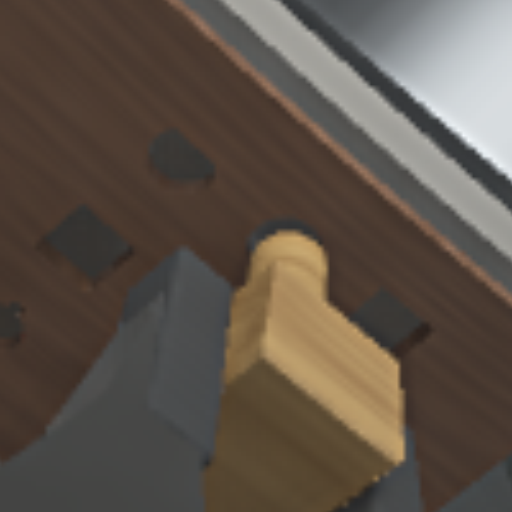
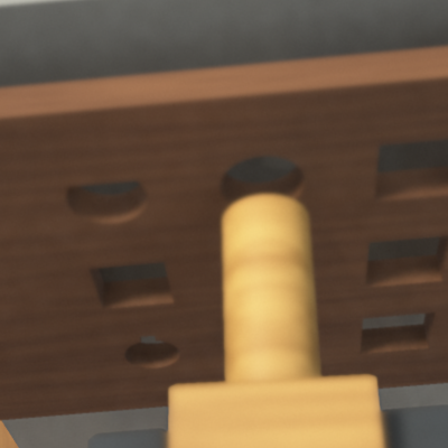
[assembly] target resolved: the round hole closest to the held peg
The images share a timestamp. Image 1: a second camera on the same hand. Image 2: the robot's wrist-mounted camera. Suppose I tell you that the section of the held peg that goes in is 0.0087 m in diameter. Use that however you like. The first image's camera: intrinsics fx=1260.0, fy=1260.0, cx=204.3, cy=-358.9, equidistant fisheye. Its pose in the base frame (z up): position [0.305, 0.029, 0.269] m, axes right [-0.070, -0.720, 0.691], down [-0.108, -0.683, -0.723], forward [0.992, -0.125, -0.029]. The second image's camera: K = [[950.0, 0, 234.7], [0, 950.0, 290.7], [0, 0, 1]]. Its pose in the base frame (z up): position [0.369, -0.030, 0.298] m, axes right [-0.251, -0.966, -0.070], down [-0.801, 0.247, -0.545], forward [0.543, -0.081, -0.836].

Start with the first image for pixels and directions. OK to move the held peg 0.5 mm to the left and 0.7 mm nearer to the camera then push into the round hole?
Not yet. That move goes the wrong way. Swing the held peg's tail end 2° to the right, pivoting on its tip. Shift the held peg 0.5 mm to the left and 0.7 mm further from the camera. Then slide it straight in.
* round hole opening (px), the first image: (284, 250)
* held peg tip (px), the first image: (288, 266)
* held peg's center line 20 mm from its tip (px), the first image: (277, 350)
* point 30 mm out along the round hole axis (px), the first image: (280, 380)
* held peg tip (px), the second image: (265, 221)
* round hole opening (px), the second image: (262, 184)
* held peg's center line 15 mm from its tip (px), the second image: (271, 350)
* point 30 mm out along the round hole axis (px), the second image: (287, 445)
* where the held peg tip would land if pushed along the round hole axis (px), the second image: (261, 179)
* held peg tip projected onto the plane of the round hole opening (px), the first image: (288, 246)
